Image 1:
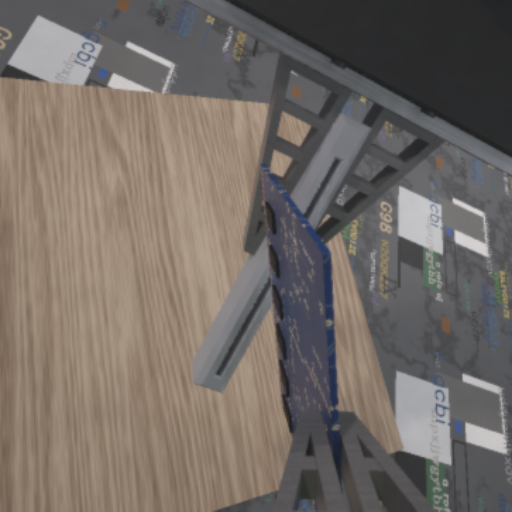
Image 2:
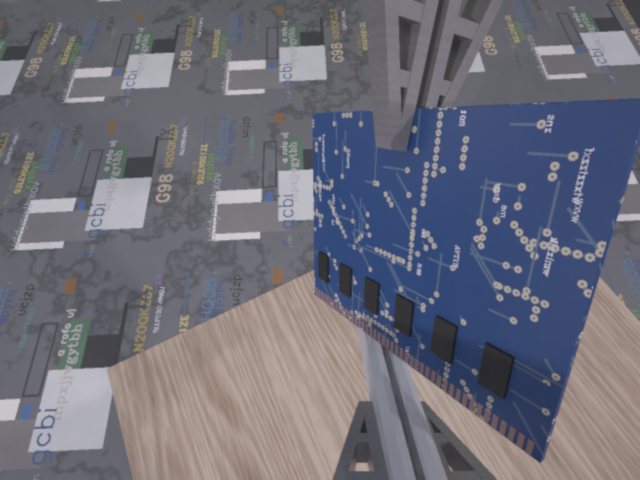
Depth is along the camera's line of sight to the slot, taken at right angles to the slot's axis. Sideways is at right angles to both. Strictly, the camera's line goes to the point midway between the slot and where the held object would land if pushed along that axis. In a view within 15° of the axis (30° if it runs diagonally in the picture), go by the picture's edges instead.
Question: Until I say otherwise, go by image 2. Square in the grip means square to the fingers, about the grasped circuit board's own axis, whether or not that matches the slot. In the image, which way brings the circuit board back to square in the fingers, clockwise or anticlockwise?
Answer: clockwise
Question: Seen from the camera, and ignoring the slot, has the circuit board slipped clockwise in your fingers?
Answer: No
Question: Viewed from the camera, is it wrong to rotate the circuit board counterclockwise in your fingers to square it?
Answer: Yes
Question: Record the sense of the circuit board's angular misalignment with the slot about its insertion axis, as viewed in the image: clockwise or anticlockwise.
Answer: anticlockwise
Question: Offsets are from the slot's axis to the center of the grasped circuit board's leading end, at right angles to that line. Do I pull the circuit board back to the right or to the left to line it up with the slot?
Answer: right
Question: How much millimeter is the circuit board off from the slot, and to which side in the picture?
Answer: 1 mm to the left
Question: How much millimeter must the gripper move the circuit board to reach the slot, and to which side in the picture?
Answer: 1 mm to the right
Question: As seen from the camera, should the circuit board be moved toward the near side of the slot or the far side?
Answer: near
